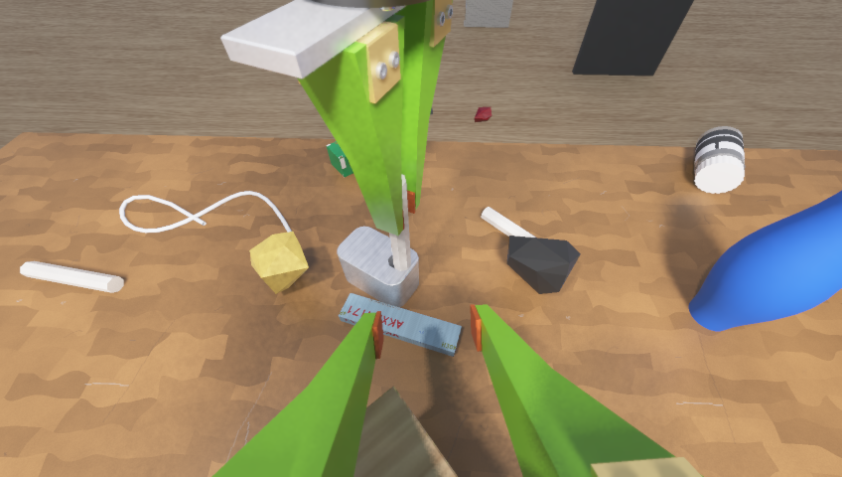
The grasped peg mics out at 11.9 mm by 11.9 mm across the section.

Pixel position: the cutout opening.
(397, 260)

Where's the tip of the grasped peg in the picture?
(402, 263)

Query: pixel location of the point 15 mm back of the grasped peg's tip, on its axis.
(401, 251)

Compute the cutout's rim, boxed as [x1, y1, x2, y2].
[388, 253, 406, 268]

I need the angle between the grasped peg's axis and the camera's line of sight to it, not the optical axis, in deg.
34

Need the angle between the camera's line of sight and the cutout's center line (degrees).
35

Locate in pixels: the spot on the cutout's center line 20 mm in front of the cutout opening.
(395, 243)

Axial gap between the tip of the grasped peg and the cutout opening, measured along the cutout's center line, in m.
0.000 m

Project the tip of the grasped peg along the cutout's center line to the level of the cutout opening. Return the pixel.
(402, 263)

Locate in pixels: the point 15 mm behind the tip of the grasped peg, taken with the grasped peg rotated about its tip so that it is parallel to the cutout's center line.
(401, 251)

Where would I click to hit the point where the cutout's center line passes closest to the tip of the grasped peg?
(397, 260)

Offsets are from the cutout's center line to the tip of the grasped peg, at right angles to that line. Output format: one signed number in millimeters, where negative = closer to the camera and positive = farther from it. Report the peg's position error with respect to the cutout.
-3

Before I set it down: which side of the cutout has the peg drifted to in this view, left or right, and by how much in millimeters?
Right, 3 millimeters

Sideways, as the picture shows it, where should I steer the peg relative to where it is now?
Further left
